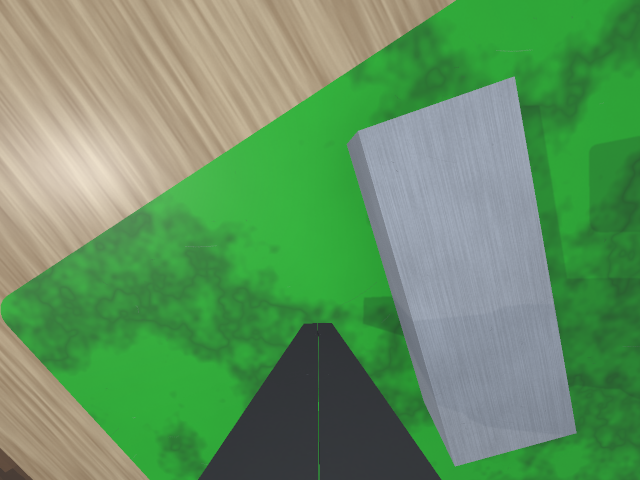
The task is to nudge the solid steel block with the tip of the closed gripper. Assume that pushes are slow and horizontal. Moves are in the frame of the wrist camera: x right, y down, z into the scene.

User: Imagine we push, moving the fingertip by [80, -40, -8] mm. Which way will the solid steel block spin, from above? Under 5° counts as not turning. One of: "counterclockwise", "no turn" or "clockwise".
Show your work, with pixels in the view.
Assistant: The push goes from [318, 337] to [513, 245].
In the view, it goes mostly right.
The center of mass is at [457, 283]. Projected to the push's height, it's at [471, 294].
The push's line passes above the center of mass.
Pushing right, above the center of mass, turns it clockwise.
Answer: clockwise

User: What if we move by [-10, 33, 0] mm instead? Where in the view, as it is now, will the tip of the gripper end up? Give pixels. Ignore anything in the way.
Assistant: [294, 413]

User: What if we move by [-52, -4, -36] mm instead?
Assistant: [151, 364]

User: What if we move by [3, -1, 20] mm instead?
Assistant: [324, 321]
